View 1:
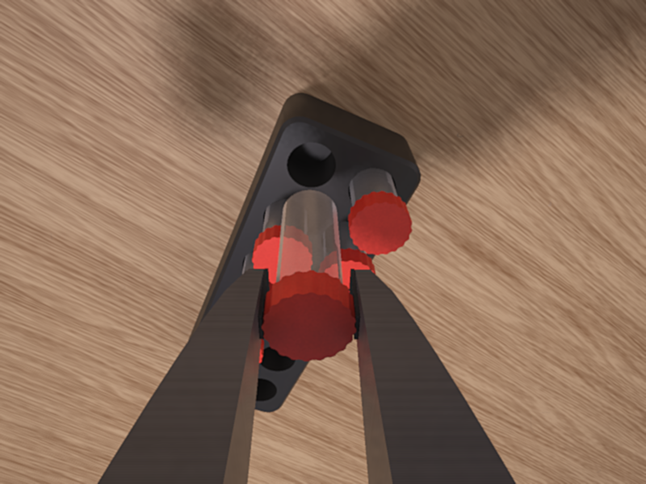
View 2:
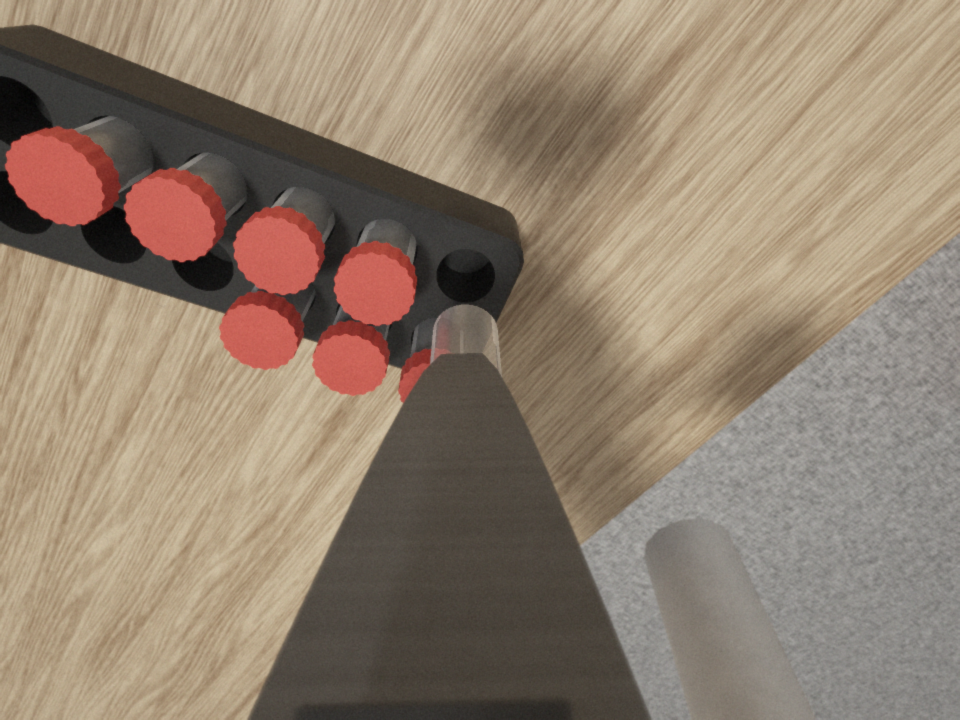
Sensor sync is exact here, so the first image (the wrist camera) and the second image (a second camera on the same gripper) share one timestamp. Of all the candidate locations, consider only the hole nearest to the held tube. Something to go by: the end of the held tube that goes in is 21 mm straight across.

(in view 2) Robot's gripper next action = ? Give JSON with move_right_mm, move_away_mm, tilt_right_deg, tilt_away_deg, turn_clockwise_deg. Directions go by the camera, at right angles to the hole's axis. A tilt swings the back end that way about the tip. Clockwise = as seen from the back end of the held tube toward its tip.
{"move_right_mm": 0.0, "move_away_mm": 0.6, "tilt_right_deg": 0, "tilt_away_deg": 0, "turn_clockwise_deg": 0}
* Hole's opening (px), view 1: (311, 165)
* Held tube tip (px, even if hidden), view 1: (309, 212)
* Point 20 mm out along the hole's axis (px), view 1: (311, 185)
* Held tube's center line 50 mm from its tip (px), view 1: (309, 296)
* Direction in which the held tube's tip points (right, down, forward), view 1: [-0.01, -0.56, 0.83]
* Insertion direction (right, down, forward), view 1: [-0.01, -0.56, 0.83]
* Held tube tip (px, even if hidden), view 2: (465, 331)
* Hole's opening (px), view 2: (465, 276)
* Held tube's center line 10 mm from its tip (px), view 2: (465, 348)
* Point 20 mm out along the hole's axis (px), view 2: (465, 300)
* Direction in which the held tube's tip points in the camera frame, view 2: [-0.02, -0.56, 0.83]
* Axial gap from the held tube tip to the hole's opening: 43 mm
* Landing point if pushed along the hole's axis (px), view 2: (465, 275)
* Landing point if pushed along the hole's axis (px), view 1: (310, 165)
